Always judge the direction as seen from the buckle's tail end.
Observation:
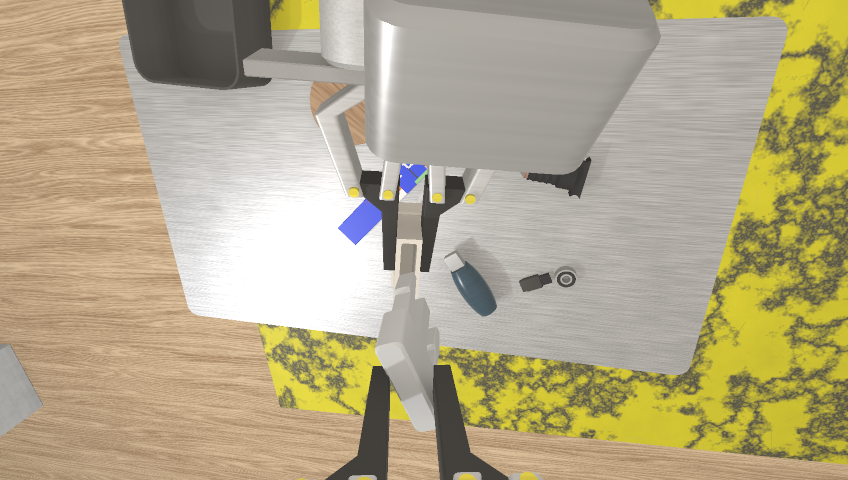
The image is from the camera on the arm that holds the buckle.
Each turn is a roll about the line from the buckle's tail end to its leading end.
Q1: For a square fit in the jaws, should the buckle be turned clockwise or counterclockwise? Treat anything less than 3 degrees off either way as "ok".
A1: Clockwise
